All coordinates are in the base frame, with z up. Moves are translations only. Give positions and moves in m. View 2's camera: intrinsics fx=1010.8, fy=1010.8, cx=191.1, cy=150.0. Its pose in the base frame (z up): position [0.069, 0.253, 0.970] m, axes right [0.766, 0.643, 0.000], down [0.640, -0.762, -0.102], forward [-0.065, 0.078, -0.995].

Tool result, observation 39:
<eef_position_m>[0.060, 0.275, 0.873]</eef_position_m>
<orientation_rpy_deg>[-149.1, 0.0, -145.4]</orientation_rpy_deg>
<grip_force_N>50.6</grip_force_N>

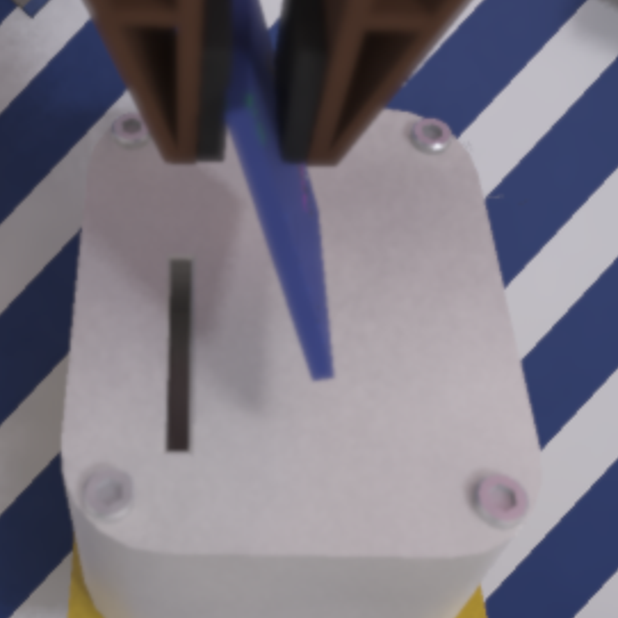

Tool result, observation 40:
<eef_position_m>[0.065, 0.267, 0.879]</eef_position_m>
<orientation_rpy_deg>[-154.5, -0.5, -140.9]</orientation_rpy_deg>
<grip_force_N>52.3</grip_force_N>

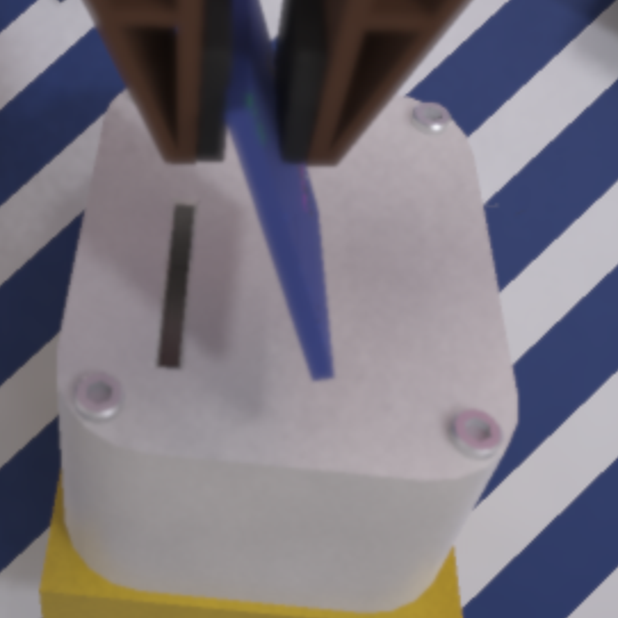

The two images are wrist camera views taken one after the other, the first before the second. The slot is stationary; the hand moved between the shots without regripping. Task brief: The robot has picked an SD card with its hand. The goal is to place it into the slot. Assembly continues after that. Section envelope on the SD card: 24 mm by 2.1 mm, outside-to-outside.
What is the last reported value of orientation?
[-154.5, -0.5, -140.9]
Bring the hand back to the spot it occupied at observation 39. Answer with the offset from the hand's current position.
[-0.005, 0.008, -0.006]
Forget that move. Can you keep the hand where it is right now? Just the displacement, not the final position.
[0.000, 0.000, 0.000]
